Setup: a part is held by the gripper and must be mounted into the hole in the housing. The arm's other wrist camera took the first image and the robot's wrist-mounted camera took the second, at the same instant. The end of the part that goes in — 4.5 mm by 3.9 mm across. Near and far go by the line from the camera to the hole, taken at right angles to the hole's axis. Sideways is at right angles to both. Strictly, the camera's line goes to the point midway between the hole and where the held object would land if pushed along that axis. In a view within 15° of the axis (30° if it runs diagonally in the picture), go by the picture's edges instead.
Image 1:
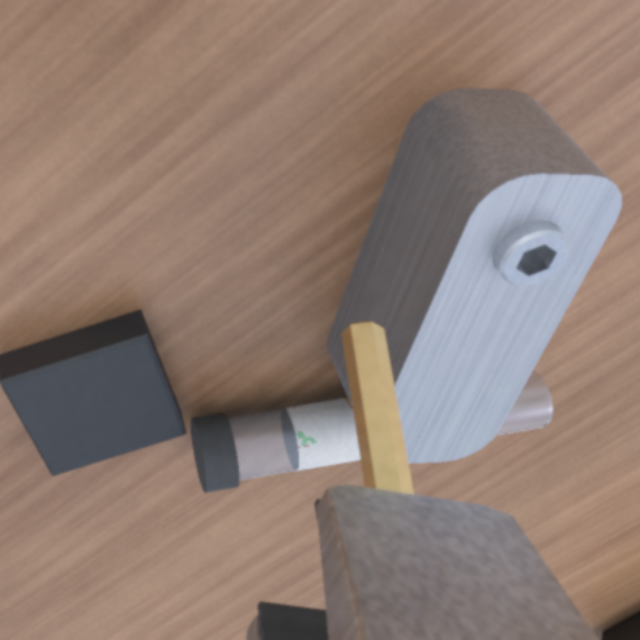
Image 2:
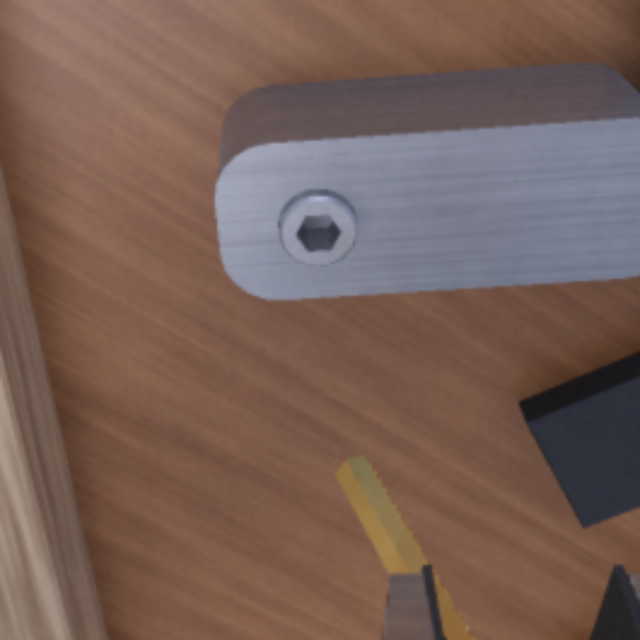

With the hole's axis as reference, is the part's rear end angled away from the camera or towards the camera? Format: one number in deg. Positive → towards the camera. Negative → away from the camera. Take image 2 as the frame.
-7

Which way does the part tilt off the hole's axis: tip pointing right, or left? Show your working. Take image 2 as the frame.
Tip at [352, 468]
20 mm back along its center line: [436, 615]
If it were straight, that would be at [370, 613]
The difference has a component of 66.4 px right
At about 10.49 px/mm, that's 66.4 / 10.49 = 6.3 mm
Its rear end leans asin(6.3 / 20) = 18° that way, so its tip points left
=> left

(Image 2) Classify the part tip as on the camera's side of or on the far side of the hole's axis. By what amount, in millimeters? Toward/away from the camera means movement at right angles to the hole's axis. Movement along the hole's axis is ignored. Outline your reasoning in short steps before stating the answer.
Image 2: tip at [352, 468], hole at [318, 233]
Image 1: tip at [362, 328], hole at [536, 260]
Let g be the gap along the axis, d the offset away from image 2's camera, and s the offset to the right in image 2
s ≈ 0.9 mm
In image 2 it looks 26.7 mm out along the axis: 0.47 g + 0.88 d - 0.01 s = 26.7
In image 1 it looks -3.5 mm out along the axis: 0.79 g - 0.43 d + 0.43 s = -3.5
Solving: g = 9.0 mm, d = 25.6 mm
=> far side, 25.6 mm

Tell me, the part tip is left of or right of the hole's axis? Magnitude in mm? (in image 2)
right, 0.9 mm

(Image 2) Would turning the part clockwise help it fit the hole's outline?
No.
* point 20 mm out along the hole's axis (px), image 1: [634, 390]
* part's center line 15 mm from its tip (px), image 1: [385, 467]
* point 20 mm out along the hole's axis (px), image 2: [329, 335]
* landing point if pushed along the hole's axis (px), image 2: [347, 418]
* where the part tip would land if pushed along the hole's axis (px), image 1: [334, 273]

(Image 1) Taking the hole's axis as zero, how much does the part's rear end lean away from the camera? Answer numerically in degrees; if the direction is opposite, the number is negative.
10

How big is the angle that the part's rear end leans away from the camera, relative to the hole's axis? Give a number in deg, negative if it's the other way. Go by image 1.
10
